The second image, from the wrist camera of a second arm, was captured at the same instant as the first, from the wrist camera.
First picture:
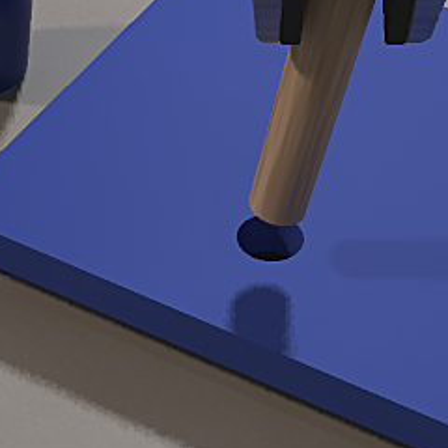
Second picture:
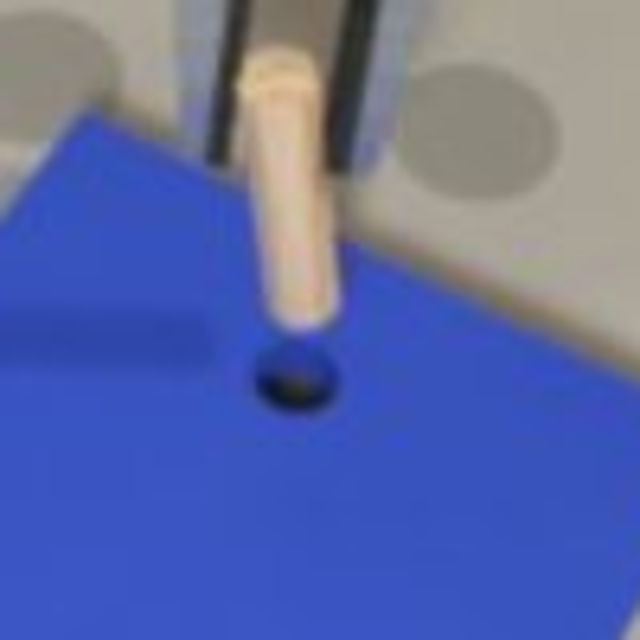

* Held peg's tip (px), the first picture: [277, 205]
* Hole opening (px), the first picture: [270, 237]
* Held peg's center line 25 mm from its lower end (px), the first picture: [330, 26]
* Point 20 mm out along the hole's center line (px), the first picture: [282, 112]
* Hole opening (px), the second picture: [295, 376]
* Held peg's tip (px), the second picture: [302, 298]
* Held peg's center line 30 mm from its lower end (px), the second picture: [282, 128]
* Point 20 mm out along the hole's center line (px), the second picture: [314, 271]
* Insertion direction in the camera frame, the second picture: [-0.02, 0.56, 0.83]
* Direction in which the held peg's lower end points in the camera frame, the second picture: [0.14, 0.55, 0.82]
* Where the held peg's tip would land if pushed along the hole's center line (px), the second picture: [294, 344]
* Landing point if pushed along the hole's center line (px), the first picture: [272, 257]
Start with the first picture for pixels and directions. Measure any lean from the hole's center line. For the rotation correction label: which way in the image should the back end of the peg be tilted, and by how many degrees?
Left, 9°
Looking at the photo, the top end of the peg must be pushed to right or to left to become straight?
left
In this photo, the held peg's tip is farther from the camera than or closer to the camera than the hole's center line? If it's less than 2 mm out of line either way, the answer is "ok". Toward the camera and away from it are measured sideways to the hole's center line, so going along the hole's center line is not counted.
Closer
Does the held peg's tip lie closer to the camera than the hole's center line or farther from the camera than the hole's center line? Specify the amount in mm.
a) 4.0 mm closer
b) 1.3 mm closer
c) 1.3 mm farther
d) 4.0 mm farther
a
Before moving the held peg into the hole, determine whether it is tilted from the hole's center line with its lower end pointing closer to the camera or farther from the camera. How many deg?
Closer, 2°
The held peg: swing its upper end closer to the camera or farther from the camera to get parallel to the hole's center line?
Closer
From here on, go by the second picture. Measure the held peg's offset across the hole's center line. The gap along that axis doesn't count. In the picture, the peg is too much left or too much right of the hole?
Too much left
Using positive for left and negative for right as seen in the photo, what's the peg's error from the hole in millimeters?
+0.7 mm
